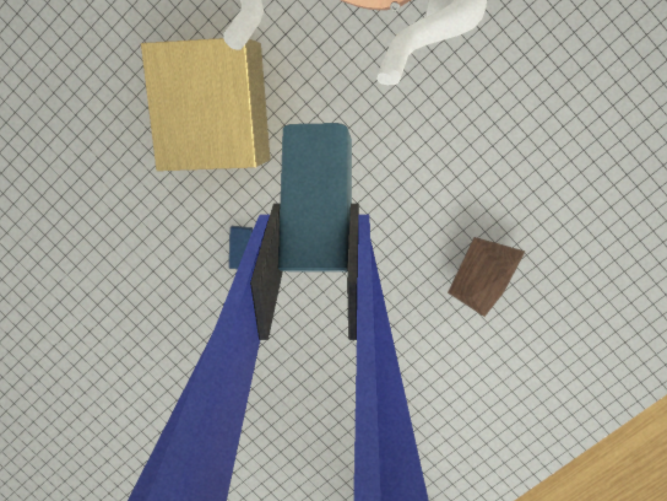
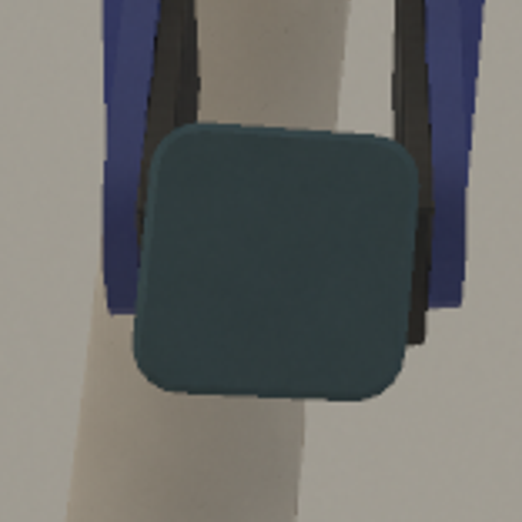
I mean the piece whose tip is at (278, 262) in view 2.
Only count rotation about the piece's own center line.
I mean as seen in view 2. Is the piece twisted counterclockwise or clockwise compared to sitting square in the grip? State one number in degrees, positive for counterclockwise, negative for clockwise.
-4
